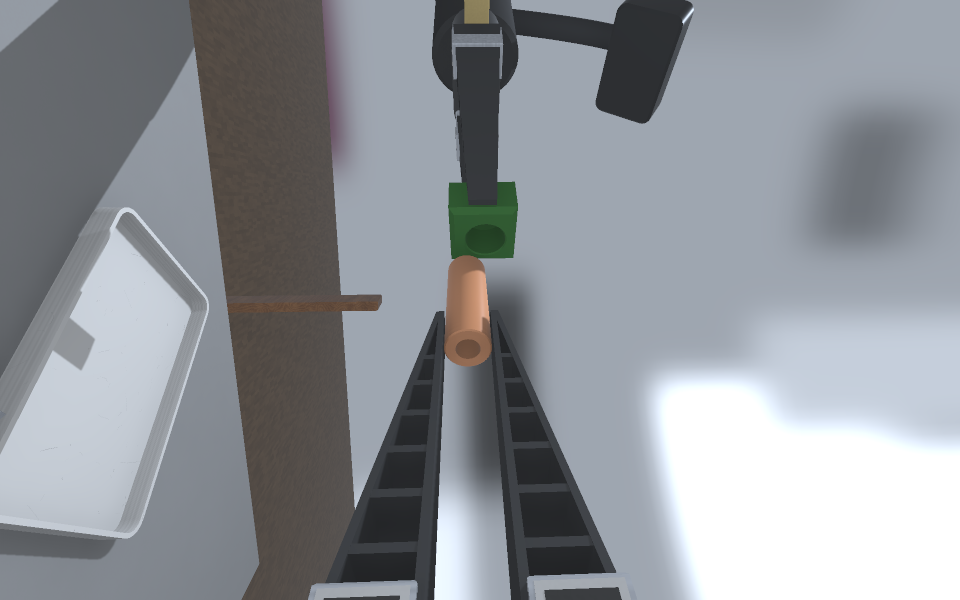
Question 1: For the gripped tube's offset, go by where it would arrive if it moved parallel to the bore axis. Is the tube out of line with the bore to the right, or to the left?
left
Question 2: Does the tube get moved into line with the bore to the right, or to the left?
right
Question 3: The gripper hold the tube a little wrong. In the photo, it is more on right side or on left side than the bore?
Left side
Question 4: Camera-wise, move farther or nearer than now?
Nearer
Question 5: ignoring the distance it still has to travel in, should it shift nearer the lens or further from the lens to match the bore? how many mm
nearer the lens, 14 mm
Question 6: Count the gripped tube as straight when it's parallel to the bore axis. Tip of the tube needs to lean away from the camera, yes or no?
No
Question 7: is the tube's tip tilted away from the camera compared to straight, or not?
yes
